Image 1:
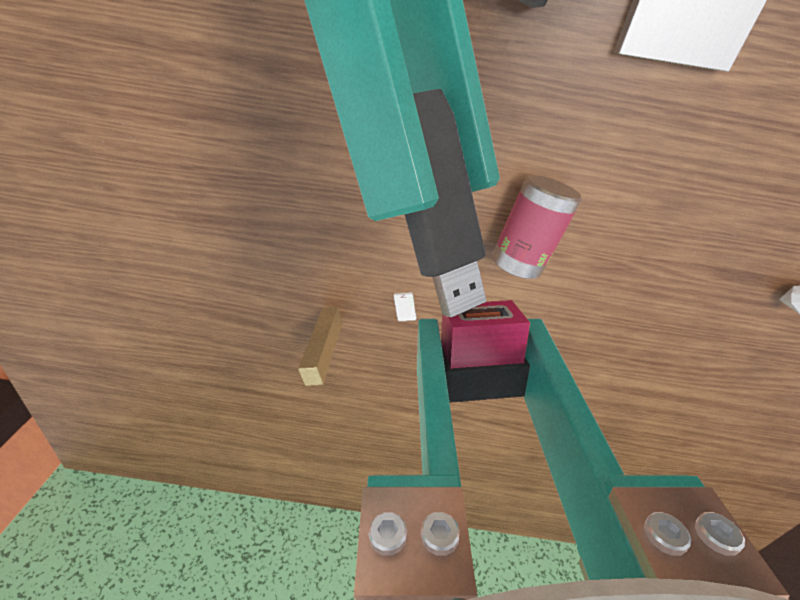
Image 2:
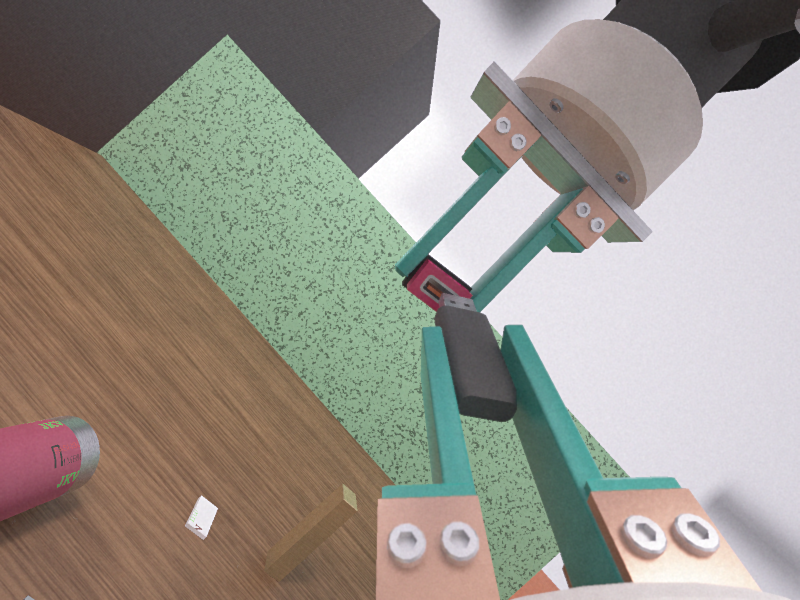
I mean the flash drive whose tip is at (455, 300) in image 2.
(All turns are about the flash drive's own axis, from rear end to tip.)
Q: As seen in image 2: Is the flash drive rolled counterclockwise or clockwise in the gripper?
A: Clockwise

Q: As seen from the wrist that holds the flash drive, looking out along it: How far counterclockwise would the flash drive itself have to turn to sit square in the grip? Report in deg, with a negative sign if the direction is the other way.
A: 16
